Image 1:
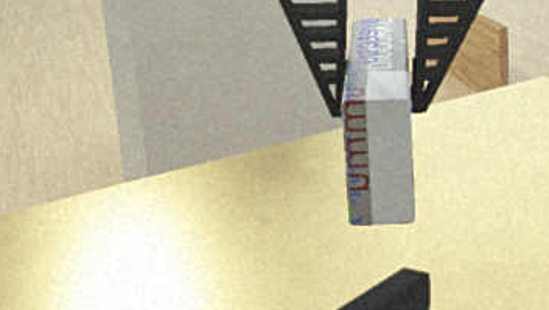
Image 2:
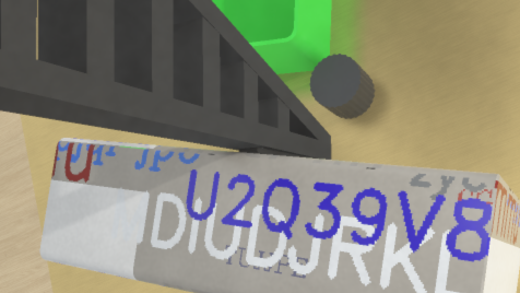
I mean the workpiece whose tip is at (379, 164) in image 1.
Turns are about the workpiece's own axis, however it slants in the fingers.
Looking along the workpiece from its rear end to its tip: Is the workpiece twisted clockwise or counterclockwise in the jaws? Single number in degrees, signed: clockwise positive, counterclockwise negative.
3.8
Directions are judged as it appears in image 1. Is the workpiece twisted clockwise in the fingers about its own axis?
no
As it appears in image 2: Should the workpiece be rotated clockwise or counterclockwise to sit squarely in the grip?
counterclockwise
